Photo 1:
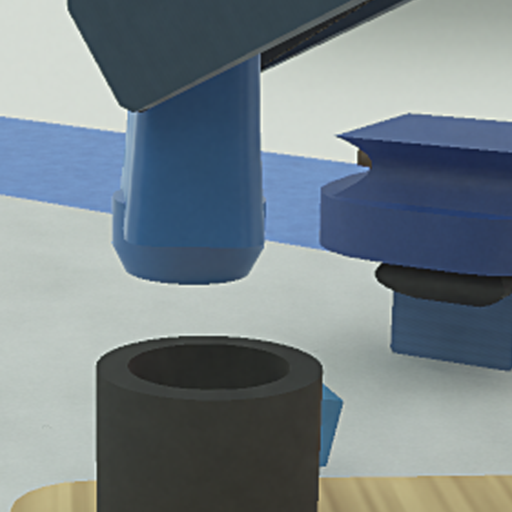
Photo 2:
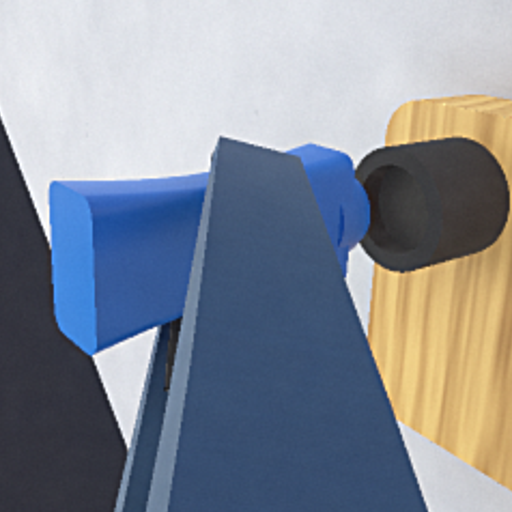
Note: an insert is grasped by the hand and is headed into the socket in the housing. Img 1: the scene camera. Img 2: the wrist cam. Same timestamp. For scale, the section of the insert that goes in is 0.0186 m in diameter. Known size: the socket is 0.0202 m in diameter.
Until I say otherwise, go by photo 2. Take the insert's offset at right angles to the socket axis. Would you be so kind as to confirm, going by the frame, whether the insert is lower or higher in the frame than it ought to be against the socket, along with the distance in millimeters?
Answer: Higher, 2 mm

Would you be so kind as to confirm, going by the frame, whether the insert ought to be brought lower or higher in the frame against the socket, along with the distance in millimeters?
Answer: Lower, 2 mm

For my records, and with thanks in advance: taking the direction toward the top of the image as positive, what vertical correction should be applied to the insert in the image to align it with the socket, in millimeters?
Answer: -2 mm

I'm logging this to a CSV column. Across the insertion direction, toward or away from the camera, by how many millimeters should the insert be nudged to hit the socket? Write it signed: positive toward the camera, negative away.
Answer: 2

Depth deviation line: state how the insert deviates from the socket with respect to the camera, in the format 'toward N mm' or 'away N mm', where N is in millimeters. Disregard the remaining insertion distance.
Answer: away 2 mm

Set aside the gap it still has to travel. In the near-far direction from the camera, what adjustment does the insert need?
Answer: Move it nearer the camera.
